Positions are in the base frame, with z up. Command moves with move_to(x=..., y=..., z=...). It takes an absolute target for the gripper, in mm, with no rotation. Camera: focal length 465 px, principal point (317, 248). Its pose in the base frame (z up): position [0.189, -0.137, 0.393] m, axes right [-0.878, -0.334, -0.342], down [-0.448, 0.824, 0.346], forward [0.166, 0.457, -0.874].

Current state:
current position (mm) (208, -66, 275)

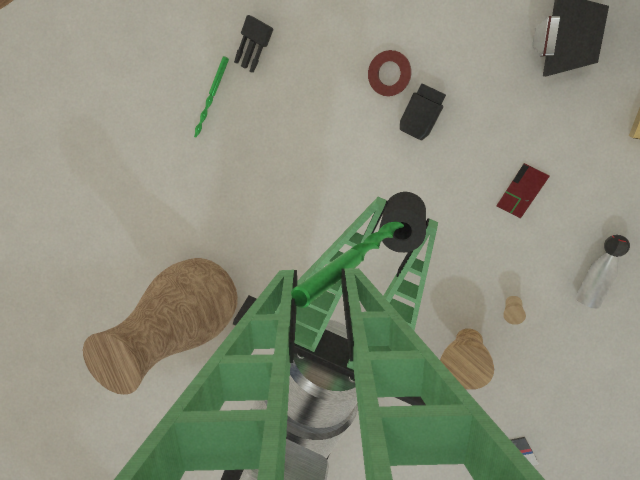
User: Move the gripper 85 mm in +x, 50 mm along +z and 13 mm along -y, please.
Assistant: move_to(x=293, y=-79, z=325)

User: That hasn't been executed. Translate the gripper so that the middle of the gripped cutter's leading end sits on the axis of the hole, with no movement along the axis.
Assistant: move_to(x=204, y=-62, z=275)
